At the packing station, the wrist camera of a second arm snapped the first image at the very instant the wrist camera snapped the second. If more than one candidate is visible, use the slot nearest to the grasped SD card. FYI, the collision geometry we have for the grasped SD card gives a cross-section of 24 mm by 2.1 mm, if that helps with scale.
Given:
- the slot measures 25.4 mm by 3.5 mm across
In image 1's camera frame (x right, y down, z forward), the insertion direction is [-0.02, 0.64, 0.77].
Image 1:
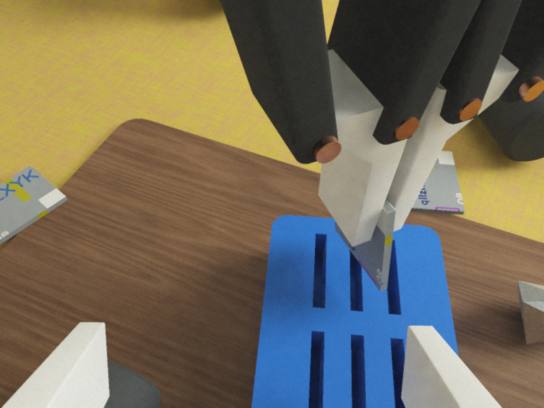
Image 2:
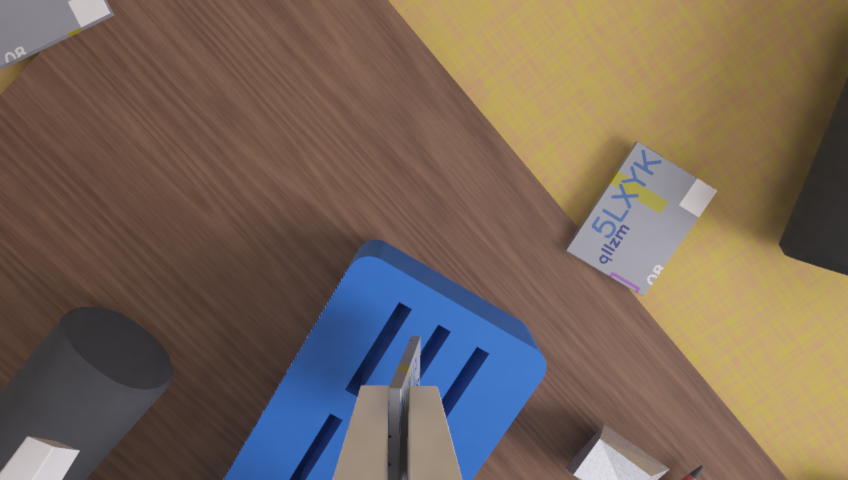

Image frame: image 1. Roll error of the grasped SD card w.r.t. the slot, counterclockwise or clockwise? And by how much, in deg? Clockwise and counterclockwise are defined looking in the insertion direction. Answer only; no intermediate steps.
Counterclockwise, 30 degrees
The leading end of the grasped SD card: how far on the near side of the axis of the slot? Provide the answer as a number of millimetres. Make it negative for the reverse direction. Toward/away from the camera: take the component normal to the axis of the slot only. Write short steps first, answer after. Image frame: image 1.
Image 1: leading end at x=359, y=257, slot at x=355, y=271
Image 2: leading end at x=414, y=388, slot at x=416, y=371
Let g be the gap along the axis, d the offset away from image 1's camera, and s the offset to the right in image 1
s ≈ 0.0 mm
In image 1 it looks 4.0 mm out along the axis: 0.55 g + 0.84 d = 4.0
In image 2 it looks 3.6 mm out along the axis: 0.41 g - 0.65 d + 0.64 s = 3.6
Solving: g = 8.0 mm, d = -0.5 mm
Answer: 0.5
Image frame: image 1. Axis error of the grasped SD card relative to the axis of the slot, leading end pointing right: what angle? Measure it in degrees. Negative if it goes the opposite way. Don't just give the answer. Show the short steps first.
Leading end at x=359, y=257
10 mm back along its center line: x=360, y=235
If it were straight, that would be at x=365, y=237
The difference has a component of 5.3 px left
At about 3.86 px/mm, that's 5.3 / 3.86 = 1.4 mm
Its back end leans asin(1.4 / 10) = 8° that way, so its leading end points right
Answer: 8
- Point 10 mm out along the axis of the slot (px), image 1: x=361, y=252
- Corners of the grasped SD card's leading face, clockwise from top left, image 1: x=335, y=230, x=341, y=227, x=387, y=288, x=380, y=292
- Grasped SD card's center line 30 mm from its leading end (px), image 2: x=394, y=453
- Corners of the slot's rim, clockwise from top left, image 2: x=438, y=324, x=451, y=331, x=395, y=417, x=382, y=410
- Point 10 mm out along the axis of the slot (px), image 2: x=416, y=391
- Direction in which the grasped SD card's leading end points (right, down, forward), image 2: [0.11, -0.11, 0.99]
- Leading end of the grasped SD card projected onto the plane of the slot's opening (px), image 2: x=414, y=373
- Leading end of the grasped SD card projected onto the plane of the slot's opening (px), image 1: x=355, y=273
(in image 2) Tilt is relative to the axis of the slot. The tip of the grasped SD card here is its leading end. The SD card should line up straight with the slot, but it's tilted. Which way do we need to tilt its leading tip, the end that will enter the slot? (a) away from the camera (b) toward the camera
b
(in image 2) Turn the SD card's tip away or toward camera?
toward
